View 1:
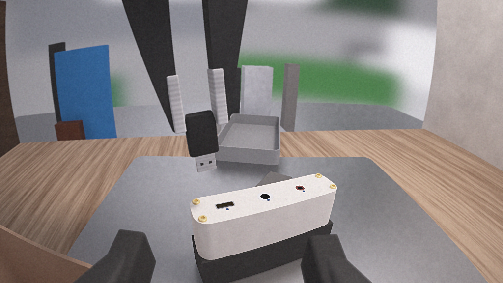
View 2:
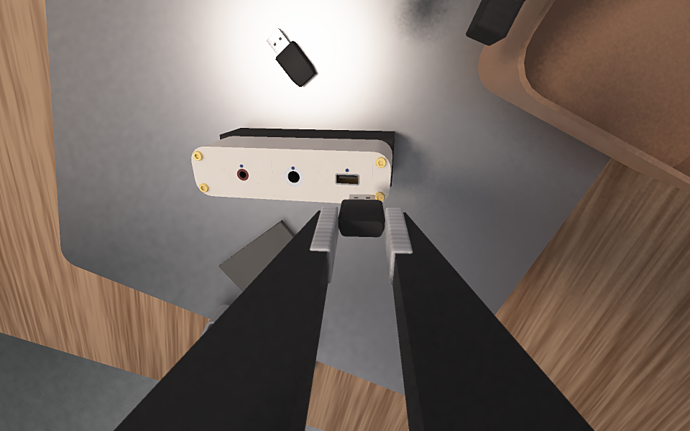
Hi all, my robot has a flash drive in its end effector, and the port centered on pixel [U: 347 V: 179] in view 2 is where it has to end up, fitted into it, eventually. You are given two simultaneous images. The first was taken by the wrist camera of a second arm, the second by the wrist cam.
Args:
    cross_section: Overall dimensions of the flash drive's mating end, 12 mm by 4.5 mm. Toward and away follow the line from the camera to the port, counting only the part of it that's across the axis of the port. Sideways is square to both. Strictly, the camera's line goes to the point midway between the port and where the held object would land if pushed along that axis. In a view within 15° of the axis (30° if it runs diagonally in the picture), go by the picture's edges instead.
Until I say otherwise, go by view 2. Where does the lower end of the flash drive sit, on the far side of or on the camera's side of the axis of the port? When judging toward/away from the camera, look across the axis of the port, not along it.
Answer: camera's side
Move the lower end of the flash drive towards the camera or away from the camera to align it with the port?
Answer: away
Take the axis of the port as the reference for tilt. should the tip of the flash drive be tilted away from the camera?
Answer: no
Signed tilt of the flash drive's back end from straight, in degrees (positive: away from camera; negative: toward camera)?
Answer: -5°
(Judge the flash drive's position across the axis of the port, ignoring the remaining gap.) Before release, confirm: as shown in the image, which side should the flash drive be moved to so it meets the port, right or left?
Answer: Left
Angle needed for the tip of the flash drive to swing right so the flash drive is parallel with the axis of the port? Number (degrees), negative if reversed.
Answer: +4
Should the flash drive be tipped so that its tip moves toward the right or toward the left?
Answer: Its tip should move toward the right.
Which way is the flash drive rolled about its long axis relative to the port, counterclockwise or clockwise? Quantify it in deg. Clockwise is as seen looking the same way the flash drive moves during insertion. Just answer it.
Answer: 0°
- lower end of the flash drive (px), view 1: (206, 169)
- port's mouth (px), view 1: (224, 205)
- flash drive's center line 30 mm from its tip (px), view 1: (200, 124)
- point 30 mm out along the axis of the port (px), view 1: (224, 167)
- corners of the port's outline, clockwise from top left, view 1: (215, 204), (232, 201), (234, 205), (217, 208)
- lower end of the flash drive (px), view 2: (362, 198)
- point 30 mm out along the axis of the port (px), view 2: (337, 197)
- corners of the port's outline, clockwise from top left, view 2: (336, 174), (358, 175), (358, 184), (336, 183)
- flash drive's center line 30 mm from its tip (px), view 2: (361, 222)
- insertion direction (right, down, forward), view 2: [0.16, -0.39, 0.91]
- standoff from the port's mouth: 0.031 m
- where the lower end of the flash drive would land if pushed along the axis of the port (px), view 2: (368, 179)
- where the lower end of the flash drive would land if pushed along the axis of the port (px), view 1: (208, 208)
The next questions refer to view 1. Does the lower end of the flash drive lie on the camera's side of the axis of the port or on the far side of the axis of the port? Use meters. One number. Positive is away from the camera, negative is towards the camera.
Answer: -0.004
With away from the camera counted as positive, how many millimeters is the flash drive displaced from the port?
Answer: -4 mm
